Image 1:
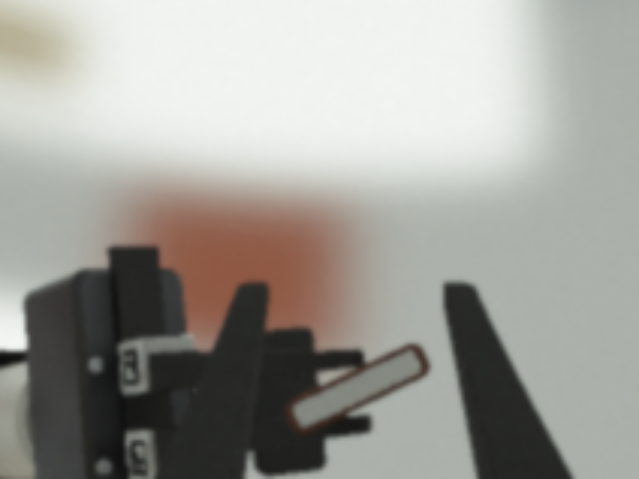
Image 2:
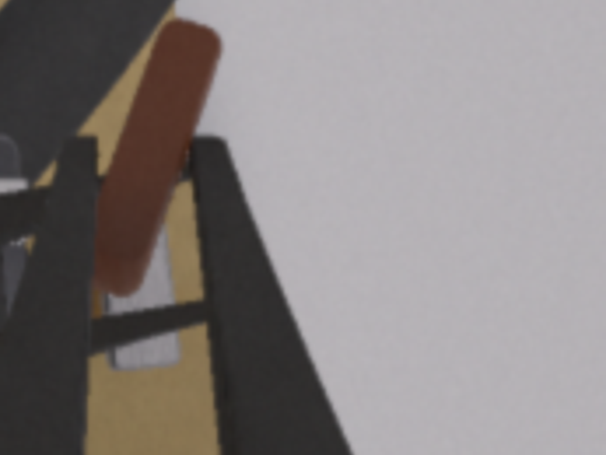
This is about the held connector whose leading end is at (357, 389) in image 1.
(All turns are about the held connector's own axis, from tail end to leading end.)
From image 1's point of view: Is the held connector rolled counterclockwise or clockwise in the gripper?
counterclockwise
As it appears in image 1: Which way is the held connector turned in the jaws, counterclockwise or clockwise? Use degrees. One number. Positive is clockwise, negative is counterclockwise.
-19
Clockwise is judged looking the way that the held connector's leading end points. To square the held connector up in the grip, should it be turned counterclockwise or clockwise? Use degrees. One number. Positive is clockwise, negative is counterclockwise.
-19
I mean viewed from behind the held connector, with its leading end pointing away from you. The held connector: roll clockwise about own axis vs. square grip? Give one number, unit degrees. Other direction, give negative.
19
